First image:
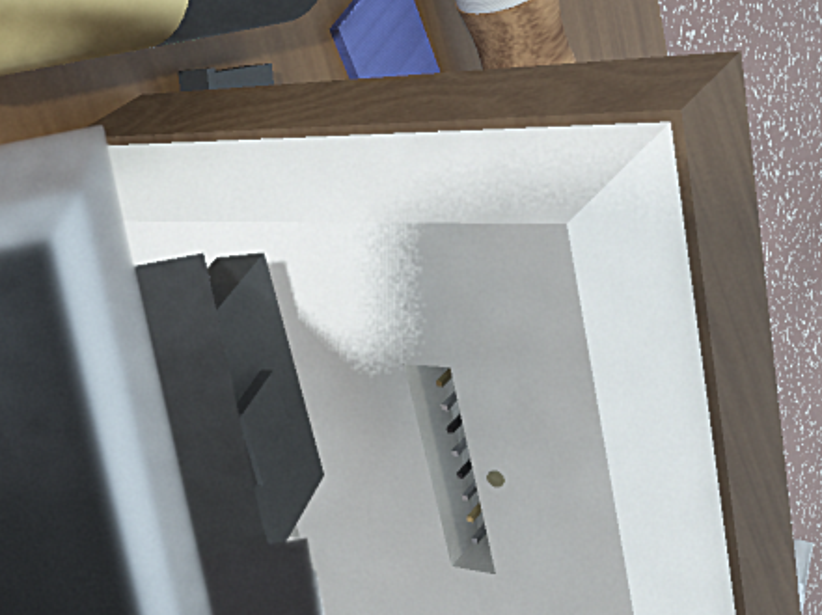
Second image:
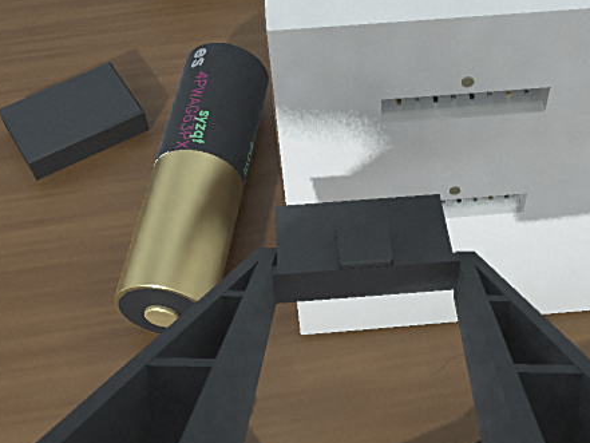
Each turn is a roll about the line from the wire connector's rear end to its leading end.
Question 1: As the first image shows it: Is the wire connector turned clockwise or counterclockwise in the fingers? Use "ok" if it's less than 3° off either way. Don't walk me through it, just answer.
ok
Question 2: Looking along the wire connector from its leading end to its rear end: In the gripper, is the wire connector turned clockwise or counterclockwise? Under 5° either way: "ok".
ok
